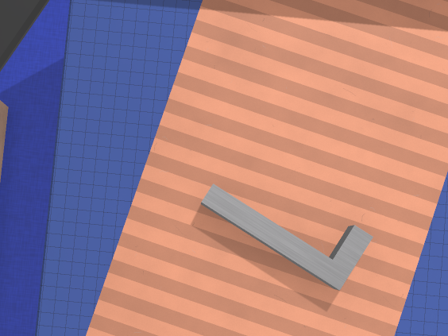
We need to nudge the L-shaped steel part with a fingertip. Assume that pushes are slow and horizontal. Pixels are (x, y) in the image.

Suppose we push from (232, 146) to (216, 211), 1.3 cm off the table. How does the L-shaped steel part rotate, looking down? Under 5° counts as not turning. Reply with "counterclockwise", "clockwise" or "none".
counterclockwise

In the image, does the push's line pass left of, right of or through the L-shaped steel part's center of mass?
Left of it
